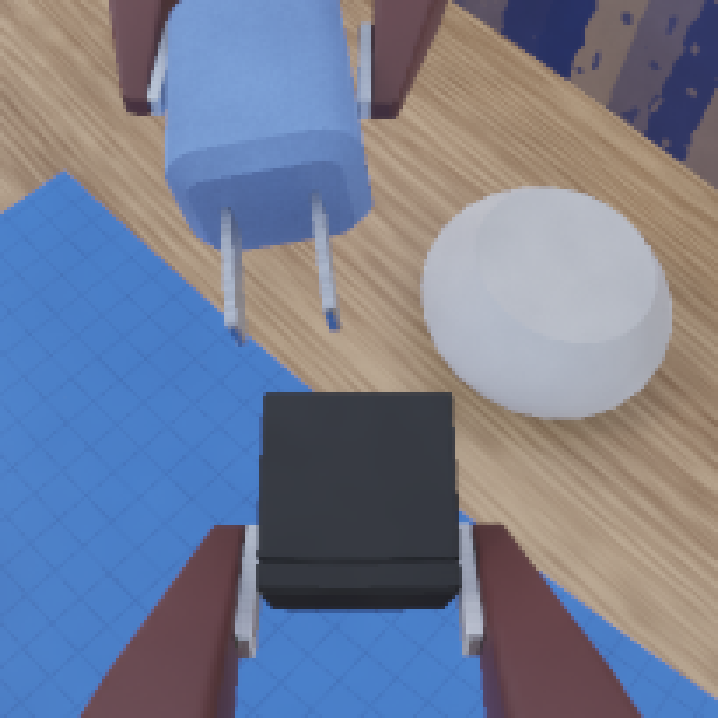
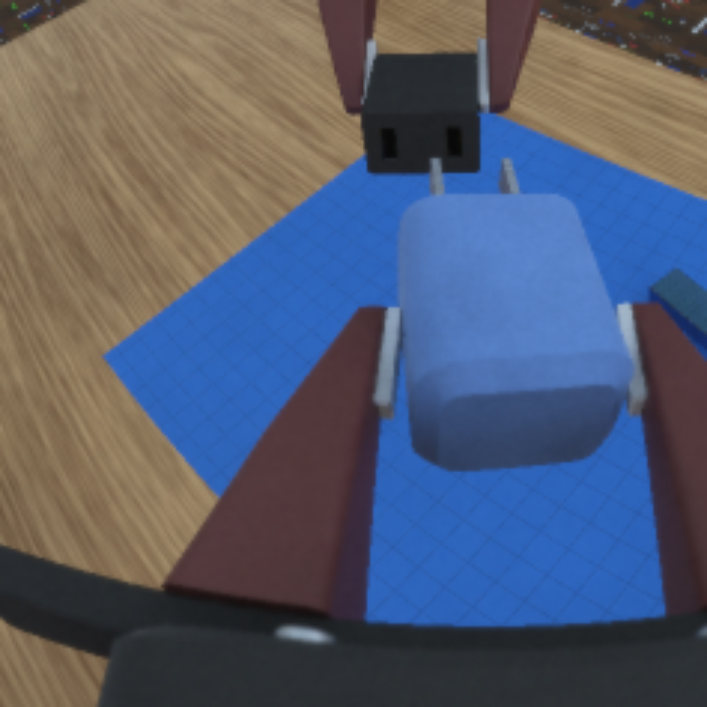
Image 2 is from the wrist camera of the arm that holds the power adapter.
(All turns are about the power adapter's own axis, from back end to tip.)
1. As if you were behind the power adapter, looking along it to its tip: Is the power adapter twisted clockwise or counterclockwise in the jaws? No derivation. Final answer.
Clockwise
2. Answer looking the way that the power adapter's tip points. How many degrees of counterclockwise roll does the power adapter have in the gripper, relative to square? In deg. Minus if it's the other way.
-6.9
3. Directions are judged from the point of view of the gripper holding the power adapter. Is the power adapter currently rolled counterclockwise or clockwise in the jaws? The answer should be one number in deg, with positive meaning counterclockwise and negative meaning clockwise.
-6.9
